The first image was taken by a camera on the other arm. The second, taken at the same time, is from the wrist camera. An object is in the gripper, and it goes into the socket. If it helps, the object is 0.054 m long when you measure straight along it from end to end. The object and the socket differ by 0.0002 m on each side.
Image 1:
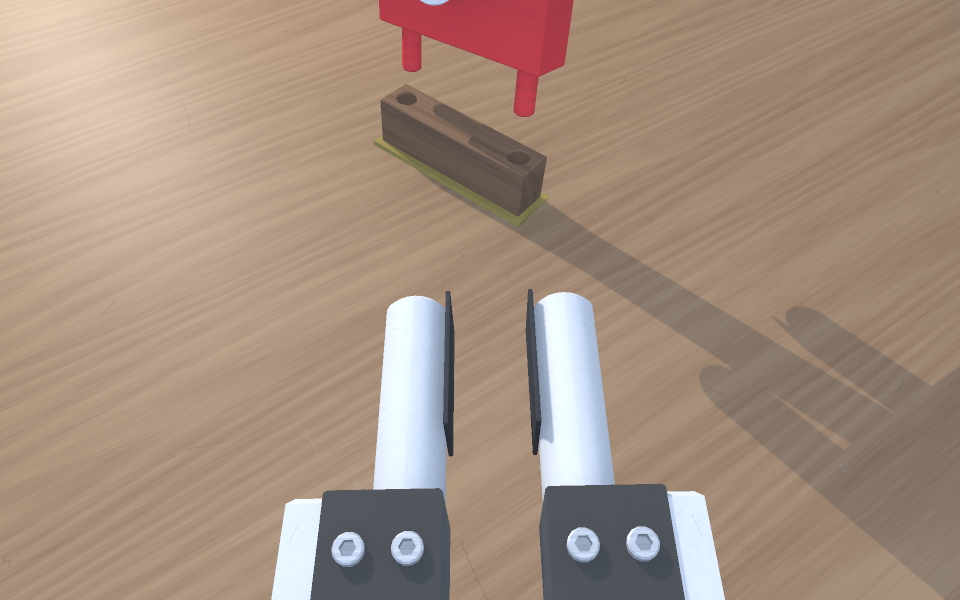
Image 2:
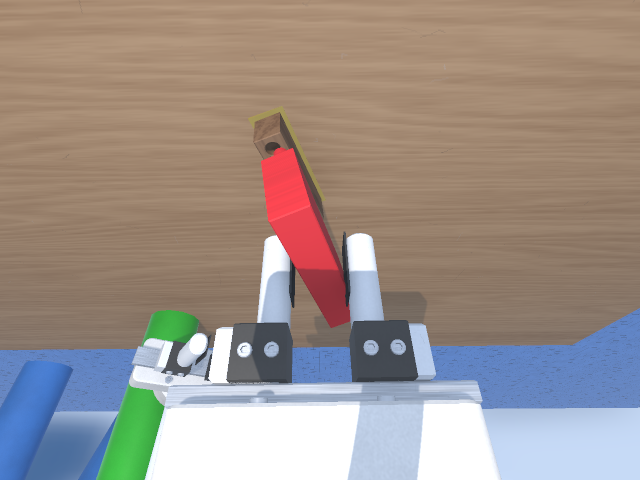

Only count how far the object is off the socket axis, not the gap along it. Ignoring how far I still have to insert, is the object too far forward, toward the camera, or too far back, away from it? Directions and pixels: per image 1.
It's too far back.
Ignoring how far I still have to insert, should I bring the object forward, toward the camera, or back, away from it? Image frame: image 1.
I should bring it forward.
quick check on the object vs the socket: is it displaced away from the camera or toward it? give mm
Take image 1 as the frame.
away from the camera, 4.1 mm
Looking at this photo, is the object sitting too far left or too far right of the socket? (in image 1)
It's sitting too far right.
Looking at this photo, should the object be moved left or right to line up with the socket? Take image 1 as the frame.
It should be moved left.
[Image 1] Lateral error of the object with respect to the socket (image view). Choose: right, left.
Right
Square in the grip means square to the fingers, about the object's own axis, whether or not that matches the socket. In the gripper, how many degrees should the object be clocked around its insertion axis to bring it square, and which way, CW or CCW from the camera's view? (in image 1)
17° CW
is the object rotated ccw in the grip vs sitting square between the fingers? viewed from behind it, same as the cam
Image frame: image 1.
yes
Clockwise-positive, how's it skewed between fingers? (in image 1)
-17°
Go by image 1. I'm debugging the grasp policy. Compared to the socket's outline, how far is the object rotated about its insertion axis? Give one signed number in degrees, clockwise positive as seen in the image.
2°
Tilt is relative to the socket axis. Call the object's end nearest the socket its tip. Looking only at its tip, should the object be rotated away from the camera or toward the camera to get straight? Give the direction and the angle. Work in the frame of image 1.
Away from the camera, 11°
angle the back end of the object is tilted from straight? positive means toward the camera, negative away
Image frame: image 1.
-11°
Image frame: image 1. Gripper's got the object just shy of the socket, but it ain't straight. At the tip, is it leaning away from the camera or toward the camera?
Toward
